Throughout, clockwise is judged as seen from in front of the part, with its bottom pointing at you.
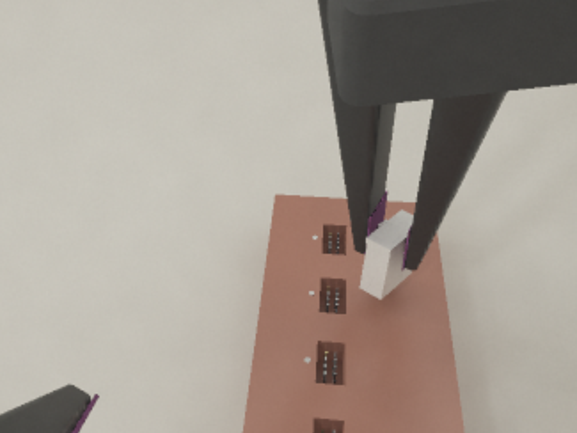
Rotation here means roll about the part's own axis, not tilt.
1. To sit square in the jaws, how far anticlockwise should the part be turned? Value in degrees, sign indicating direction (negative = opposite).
-13

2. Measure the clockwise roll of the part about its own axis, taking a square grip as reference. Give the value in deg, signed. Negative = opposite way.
-13
